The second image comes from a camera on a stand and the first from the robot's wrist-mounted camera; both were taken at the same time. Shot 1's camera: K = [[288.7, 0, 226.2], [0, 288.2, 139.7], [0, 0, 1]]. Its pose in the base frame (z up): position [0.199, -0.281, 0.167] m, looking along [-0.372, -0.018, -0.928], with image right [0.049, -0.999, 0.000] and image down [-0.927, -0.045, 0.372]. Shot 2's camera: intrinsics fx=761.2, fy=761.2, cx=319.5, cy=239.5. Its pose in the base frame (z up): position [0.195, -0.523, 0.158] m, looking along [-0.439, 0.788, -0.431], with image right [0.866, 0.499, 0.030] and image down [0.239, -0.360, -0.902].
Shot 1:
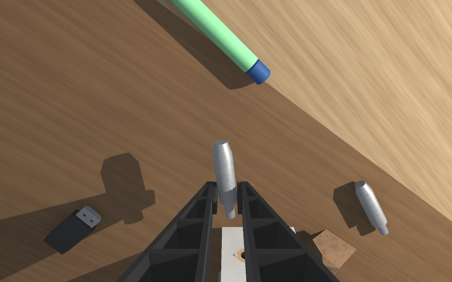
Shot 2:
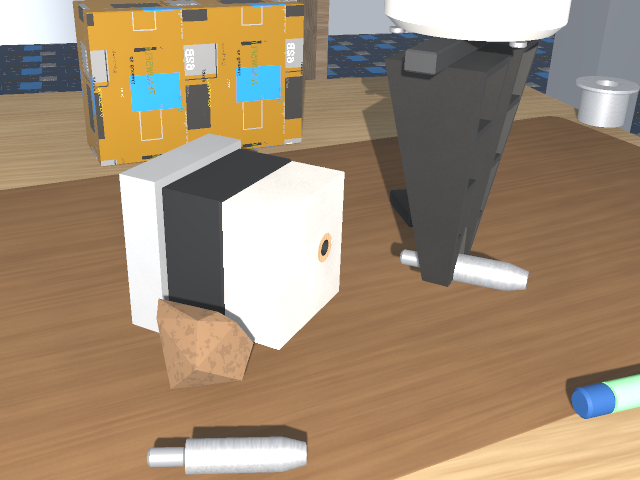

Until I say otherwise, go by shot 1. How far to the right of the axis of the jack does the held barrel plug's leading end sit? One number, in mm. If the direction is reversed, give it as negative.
-9
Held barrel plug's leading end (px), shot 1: [230, 217]
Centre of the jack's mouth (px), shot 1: [246, 255]
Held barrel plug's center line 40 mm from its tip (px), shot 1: [222, 152]
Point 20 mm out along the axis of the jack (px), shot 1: [246, 227]
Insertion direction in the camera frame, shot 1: [0.00, 0.93, 0.37]
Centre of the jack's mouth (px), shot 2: [324, 247]
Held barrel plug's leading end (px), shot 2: [401, 256]
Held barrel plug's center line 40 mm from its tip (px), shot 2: [510, 277]
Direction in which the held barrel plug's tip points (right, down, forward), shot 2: [-0.93, -0.18, 0.30]
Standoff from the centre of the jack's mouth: 27 mm
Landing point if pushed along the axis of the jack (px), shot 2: [335, 239]
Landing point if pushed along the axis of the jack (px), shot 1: [230, 254]
